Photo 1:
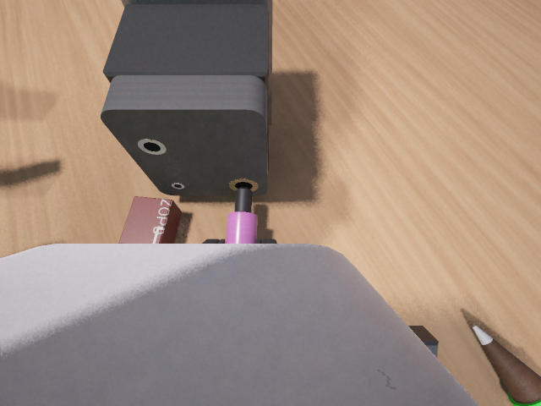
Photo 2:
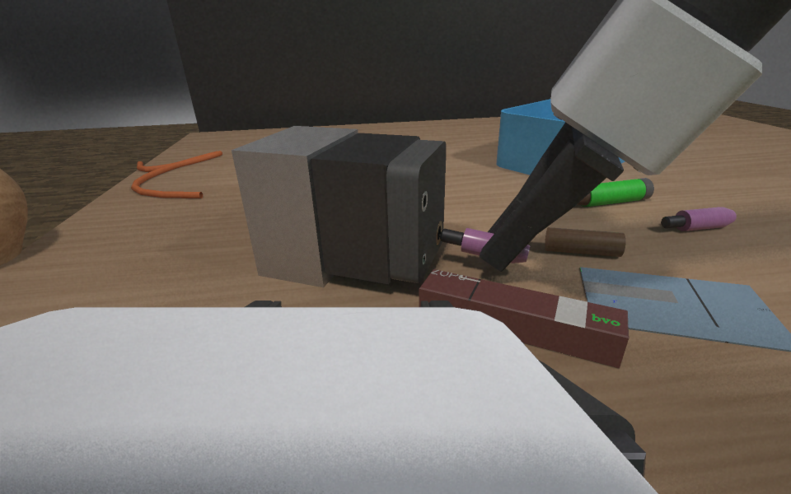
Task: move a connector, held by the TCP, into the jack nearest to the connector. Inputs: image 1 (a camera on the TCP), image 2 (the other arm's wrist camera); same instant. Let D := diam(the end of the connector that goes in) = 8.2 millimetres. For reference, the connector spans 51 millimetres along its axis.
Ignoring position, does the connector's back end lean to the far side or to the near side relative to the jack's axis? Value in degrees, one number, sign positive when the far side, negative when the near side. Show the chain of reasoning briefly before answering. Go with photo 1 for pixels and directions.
If it were straight, the connector would be seen about 63° from end-on
It's seen about 69° from end-on
Its back end leans 69 - 63 = 6° to the far side, so its leading end points to the near side
Answer: 6
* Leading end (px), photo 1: x=244, y=189
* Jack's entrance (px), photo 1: x=243, y=186
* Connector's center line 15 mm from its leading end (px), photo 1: x=242, y=218
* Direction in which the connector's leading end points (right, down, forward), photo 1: [0.02, -0.95, 0.32]
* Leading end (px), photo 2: x=441, y=234
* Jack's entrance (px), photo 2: x=439, y=232
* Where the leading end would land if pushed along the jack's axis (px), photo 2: x=439, y=234
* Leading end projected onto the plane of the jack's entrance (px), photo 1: x=244, y=187
